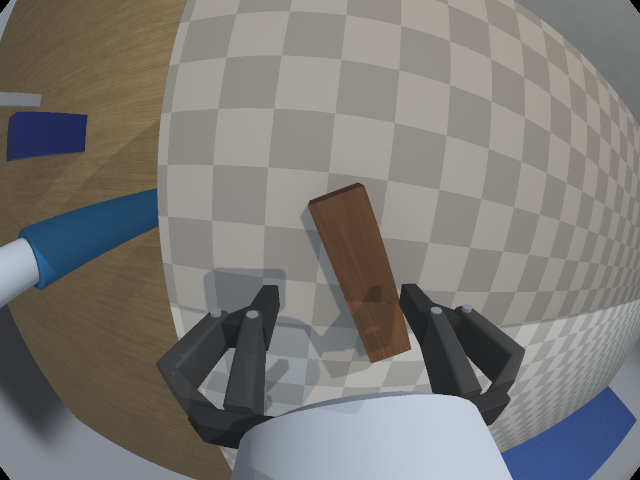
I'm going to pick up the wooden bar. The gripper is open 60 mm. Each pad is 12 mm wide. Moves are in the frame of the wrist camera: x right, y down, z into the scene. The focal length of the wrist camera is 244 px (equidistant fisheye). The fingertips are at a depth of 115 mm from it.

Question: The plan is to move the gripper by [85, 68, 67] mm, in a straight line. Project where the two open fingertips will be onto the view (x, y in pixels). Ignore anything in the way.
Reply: [397, 353] and [457, 345]

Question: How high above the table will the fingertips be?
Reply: 13 mm

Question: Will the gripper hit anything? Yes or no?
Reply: Yes
